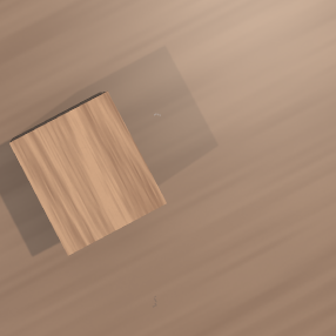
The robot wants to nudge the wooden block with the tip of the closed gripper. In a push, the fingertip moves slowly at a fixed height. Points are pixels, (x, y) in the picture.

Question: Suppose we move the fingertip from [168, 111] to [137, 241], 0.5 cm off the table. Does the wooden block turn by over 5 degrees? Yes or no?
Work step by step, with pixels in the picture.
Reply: In the picture, it goes mostly down.
The center of mass is at [84, 168].
The push's line passes right of the center of mass.
Pushing down, right of the center of mass, turns it clockwise.
Answer: Yes
